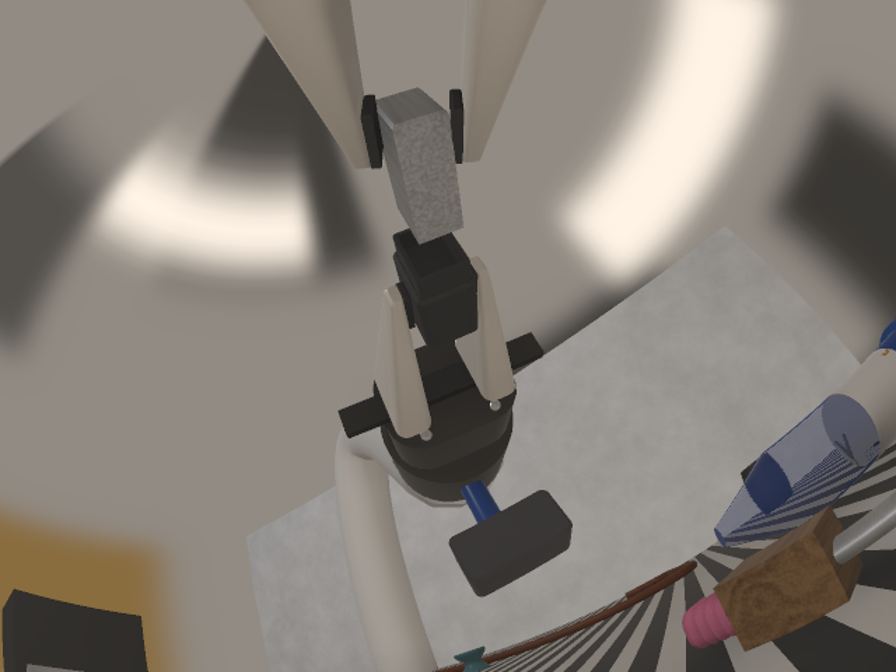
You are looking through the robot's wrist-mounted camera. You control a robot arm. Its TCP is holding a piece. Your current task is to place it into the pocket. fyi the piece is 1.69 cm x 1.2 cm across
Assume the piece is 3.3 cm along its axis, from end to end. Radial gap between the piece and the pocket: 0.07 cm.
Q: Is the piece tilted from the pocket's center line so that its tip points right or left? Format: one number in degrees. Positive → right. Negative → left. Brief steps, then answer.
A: Tip at (429, 219)
30 mm back along its center line: (409, 117)
If it were straight, that would be at (413, 120)
The difference has a component of 4.0 px left
At about 4.68 px/mm, that's 4.0 / 4.68 = 0.9 mm
Its tail end leans asin(0.9 / 30) = 2° that way, so its tip points right
So: 2
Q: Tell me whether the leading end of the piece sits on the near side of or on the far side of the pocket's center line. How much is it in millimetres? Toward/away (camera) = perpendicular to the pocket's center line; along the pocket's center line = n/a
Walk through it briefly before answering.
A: Tip at (429, 219), pocket at (429, 247)
Gap along the axis ≈ 12.5 mm
Pushed straight in, it lands at (434, 251)
Its miss has a component of 4.3 px to the near side
Scale that way ≈ 2.55 px/mm
Offset = 4.3 / 2.55 = 1.7 mm
So: Near side, 1.7 mm
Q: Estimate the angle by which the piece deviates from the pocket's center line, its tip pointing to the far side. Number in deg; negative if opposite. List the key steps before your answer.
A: Tip at (429, 219)
30 mm back along its center line: (409, 117)
If it were straight, that would be at (413, 120)
The difference has a component of 3.6 px to the far side
At about 2.17 px/mm, that's 3.6 / 2.17 = 1.7 mm
Its tail end leans asin(1.7 / 30) = 3° that way, so its tip points to the near side
So: -3
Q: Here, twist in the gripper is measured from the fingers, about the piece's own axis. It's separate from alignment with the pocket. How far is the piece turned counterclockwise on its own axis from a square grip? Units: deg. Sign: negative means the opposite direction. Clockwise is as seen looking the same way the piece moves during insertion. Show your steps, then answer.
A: Across its tip, its midline runs from (410, 226) to (448, 212)
Square in the fingers, that would run from (409, 221) to (449, 216)
So it's rolled about 21° counterclockwise
So: 21
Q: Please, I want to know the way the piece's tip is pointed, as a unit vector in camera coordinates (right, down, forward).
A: [0.12, 0.55, 0.82]
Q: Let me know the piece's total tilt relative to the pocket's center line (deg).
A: 4 degrees
